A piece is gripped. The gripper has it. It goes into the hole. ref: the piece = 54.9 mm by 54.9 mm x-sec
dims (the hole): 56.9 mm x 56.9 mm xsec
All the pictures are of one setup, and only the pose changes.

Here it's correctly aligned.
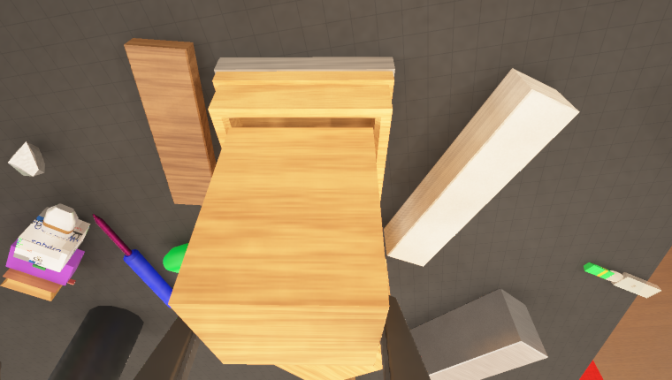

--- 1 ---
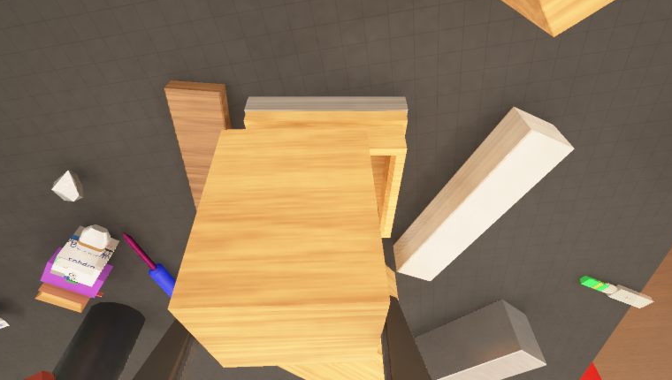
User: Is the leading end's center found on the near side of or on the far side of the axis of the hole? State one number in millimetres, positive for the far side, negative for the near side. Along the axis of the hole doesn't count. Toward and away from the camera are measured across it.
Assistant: -20
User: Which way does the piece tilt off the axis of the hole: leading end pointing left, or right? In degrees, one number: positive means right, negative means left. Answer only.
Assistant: -3
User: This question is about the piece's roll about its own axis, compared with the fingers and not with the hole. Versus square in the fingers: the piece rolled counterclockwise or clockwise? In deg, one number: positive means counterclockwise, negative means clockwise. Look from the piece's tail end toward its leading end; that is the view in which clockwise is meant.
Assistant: 0
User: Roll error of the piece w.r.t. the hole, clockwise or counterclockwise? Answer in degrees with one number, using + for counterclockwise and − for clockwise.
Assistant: 0
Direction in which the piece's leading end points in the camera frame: [-0.03, -0.73, 0.68]
